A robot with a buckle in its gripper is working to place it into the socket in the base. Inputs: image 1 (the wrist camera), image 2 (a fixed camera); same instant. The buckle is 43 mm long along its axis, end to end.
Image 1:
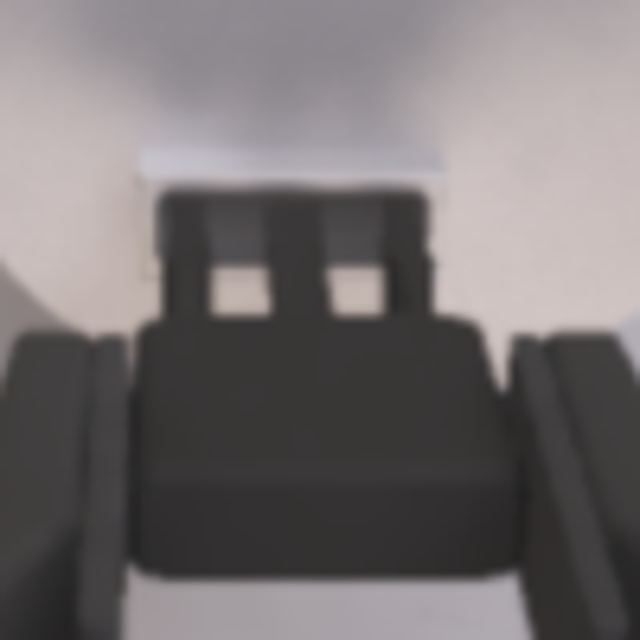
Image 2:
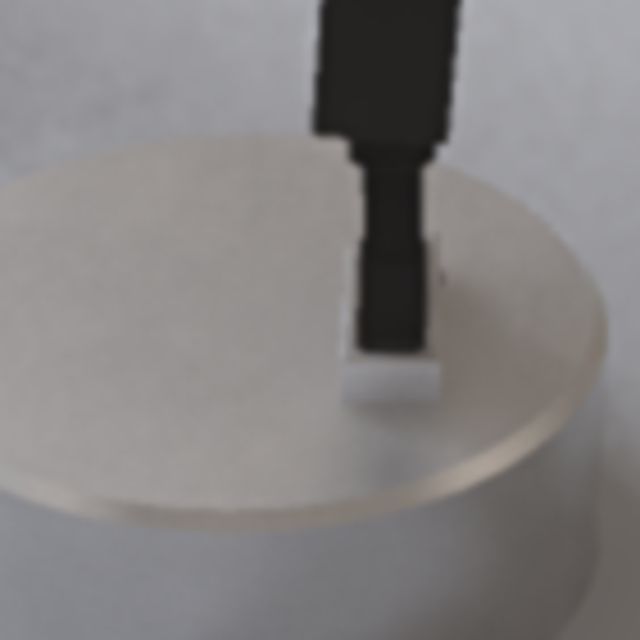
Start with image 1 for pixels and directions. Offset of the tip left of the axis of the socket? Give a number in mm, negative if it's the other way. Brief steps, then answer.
Tip at (291, 235), socket at (292, 229)
Gap along the axis ≈ 0.6 mm
Pushed straight in, it lands at (291, 232)
Its miss has a component of 2.0 px left
Scale that way ≈ 11.62 px/mm
Offset = 2.0 / 11.62 = 0.2 mm
Answer: 0.2
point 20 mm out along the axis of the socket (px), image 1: (307, 344)
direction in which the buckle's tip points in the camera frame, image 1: [0.00, -0.37, 0.93]
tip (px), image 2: (394, 288)
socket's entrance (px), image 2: (392, 292)
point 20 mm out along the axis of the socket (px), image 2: (391, 130)
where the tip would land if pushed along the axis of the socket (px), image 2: (394, 293)
